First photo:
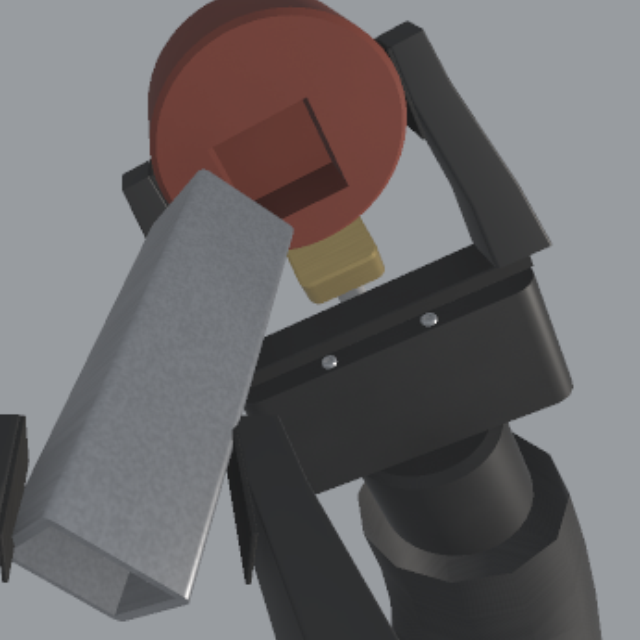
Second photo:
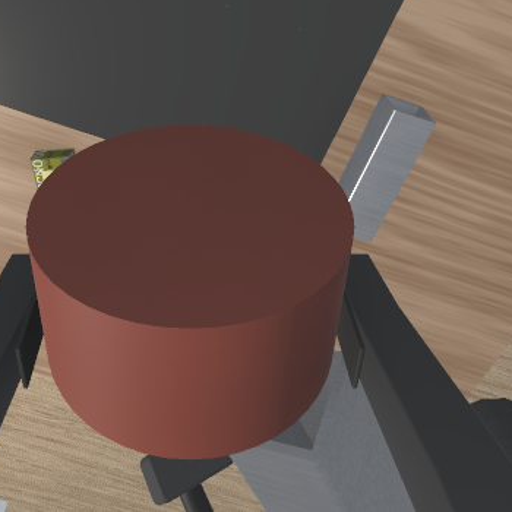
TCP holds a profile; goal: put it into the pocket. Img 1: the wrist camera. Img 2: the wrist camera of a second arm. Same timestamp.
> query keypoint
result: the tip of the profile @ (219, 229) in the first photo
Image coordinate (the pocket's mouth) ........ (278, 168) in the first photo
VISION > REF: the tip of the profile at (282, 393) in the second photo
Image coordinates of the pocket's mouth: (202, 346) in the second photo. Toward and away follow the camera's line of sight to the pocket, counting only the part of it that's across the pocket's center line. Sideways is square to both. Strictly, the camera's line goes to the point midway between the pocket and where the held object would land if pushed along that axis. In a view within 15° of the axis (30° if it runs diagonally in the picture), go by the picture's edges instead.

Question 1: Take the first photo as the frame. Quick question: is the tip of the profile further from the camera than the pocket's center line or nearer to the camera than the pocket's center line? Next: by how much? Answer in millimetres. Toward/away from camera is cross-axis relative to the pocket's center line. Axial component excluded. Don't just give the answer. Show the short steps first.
The first photo: tip at (219, 229), pocket at (278, 168)
The second photo: tip at (282, 393), pocket at (202, 346)
Let g be the gap along the axis, d the offset away from the first photo's camera, and s the offset to the right in the first photo
s ≈ -21.1 mm
In the first photo it looks 7.8 mm out along the axis: 0.41 g + 0.91 d + 0.11 s = 7.8
In the second photo it looks 11.0 mm out along the axis: 0.64 g + 0.76 d + 0.13 s = 11.0
Solving: g = 17.8 mm, d = 3.1 mm
=> further, 3.1 mm
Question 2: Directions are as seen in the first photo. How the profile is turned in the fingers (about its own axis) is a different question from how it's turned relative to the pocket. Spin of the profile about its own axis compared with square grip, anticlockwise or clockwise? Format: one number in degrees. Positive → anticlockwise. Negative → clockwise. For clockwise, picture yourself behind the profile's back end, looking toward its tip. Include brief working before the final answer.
Across its tip, its midline runs from (173, 199) to (264, 258)
Square in the fingers, that would run from (167, 216) to (273, 242)
So it's rolled about 27° clockwise
=> -27
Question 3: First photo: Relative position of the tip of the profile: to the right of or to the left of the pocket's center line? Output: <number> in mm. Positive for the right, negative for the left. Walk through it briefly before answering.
Tip at (219, 229), pocket at (278, 168)
Gap along the axis ≈ 17.5 mm
Pushed straight in, it lands at (213, 203)
Its miss has a component of 73.7 px to the left
Scale that way ≈ 3.49 px/mm
Offset = 73.7 / 3.49 = 21.1 mm
=> -21.1
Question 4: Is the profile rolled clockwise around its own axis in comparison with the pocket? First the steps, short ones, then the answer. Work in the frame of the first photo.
Across its tip, its midline runs from (173, 199) to (264, 258)
Matched to the pocket, that would run from (193, 187) to (243, 268)
So it's rolled about 29° anticlockwise
=> no
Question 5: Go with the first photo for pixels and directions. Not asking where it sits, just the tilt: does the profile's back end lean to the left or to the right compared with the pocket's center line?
left
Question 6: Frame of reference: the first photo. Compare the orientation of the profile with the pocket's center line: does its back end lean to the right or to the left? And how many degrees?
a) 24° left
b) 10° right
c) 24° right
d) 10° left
a
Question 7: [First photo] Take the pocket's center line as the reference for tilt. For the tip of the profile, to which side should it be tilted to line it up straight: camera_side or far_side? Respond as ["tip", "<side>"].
["tip", "far_side"]
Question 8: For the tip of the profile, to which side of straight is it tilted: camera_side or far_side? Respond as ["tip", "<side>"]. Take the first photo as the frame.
["tip", "camera_side"]
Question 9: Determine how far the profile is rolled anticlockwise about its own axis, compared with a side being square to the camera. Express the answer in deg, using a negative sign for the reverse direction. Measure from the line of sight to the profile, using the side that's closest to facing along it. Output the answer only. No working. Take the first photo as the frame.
-17
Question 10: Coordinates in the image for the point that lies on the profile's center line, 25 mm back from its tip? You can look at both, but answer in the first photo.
(194, 294)
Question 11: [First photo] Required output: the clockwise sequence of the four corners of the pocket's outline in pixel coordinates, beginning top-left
(207, 150), (306, 97), (348, 186), (253, 233)
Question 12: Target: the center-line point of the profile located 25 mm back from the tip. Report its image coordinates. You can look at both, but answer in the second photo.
(316, 453)
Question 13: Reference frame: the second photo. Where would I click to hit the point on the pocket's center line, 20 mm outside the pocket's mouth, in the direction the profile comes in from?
(201, 398)
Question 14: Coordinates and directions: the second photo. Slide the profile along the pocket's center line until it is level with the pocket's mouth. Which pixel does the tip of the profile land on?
(288, 347)
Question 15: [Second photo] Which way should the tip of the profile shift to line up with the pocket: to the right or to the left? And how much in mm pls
left, 21.2 mm
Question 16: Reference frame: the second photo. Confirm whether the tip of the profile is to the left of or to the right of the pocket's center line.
right
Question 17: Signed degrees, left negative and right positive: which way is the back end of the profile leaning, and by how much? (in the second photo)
+26°
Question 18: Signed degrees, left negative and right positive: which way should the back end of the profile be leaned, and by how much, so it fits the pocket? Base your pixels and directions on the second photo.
-26°
